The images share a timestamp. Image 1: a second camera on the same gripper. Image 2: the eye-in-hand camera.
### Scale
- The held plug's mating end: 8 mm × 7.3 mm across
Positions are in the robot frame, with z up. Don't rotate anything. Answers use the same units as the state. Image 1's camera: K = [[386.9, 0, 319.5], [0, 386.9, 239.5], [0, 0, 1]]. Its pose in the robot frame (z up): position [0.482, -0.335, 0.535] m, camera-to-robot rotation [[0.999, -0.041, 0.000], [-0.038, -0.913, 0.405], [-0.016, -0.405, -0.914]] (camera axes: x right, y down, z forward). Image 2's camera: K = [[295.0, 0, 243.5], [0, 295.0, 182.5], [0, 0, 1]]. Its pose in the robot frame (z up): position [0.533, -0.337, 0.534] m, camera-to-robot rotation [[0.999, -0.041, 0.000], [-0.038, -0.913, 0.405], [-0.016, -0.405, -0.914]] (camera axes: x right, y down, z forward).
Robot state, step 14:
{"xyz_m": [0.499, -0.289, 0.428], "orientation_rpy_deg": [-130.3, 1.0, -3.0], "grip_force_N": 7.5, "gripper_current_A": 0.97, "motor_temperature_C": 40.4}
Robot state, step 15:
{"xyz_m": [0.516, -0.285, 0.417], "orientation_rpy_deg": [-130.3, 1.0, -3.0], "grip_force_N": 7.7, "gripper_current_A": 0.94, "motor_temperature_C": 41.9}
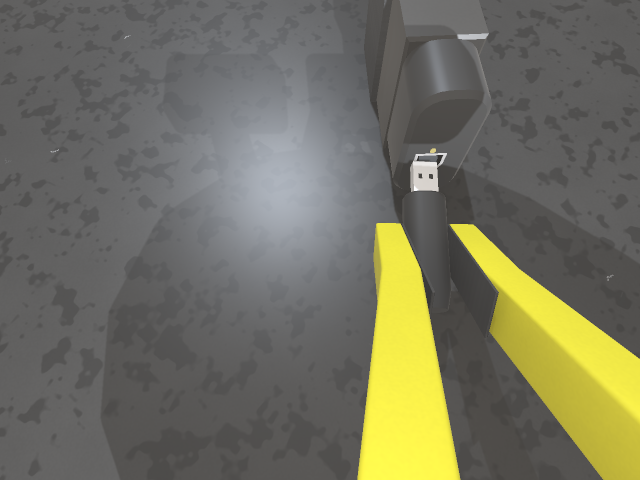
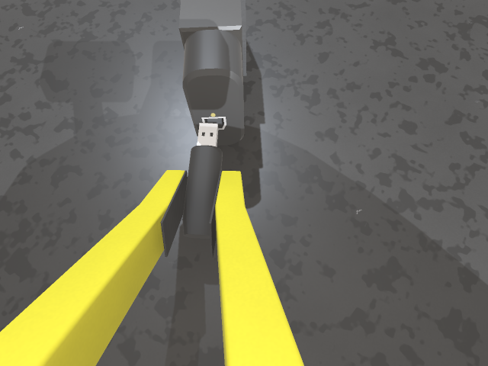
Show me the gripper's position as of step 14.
[0.499, -0.289, 0.428]
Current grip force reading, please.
7.7 N
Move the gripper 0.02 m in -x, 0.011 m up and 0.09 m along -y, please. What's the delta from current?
[-0.020, -0.090, 0.011]
